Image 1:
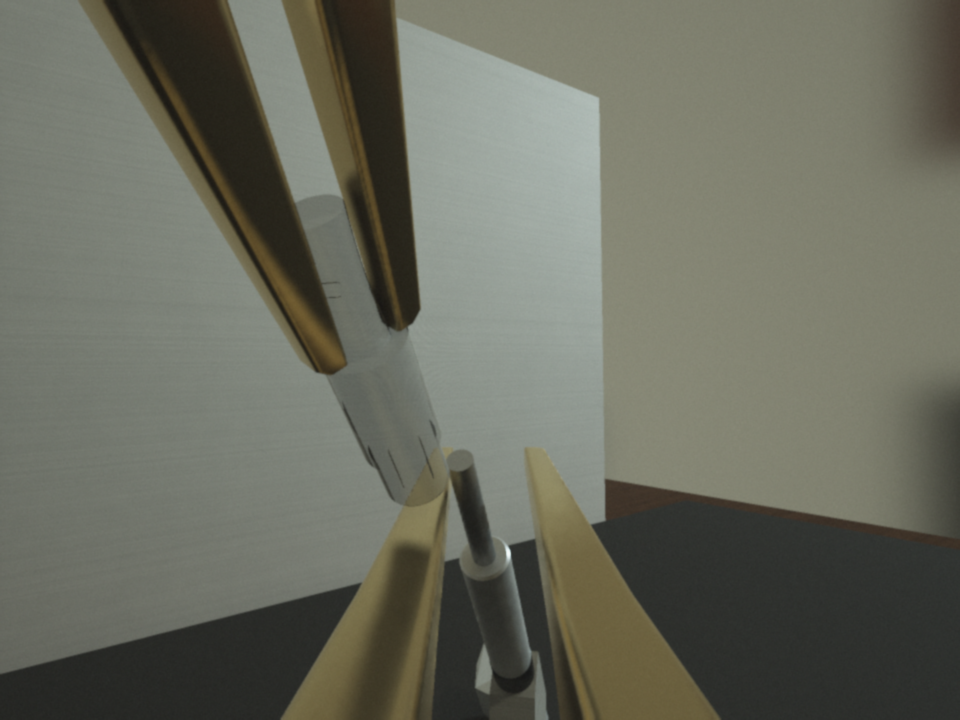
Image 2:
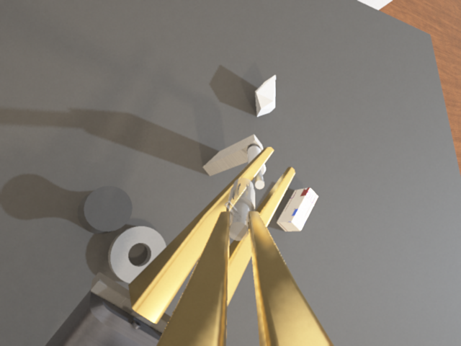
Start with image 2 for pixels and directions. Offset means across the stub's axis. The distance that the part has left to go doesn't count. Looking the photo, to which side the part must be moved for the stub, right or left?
Right
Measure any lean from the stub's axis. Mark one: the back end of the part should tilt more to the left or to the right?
right
